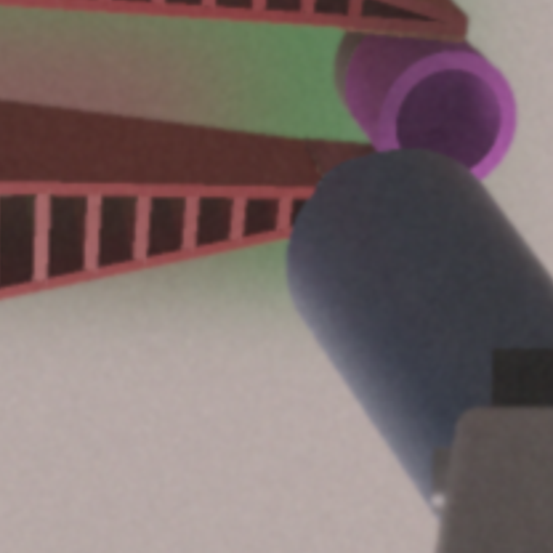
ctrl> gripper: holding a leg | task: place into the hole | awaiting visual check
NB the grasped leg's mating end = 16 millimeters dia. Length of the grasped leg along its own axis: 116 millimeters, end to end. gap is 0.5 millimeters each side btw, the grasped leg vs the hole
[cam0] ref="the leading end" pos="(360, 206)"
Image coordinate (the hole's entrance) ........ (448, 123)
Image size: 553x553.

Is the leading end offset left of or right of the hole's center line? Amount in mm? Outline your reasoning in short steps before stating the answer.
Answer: Leading end at (360, 206), hole at (448, 123)
Gap along the axis ≈ 14.2 mm
Pushed straight in, it lands at (336, 172)
Its miss has a component of 114.7 px left
Scale that way ≈ 6.32 px/mm
Offset = 114.7 / 6.32 = 18.1 mm
Answer: Left, 18.1 mm

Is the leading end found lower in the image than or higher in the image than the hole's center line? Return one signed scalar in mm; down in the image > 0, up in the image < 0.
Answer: 5.6
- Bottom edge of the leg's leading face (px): (362, 252)
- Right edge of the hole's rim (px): (501, 117)
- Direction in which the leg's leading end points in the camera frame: [-0.33, -0.51, 0.79]
